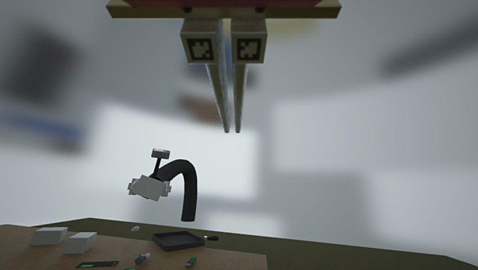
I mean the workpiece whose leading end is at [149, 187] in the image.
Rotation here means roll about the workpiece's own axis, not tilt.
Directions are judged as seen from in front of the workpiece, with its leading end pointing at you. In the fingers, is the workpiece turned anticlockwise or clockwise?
Clockwise

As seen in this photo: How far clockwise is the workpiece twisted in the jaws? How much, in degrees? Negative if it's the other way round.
+16

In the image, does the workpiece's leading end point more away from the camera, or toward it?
Toward
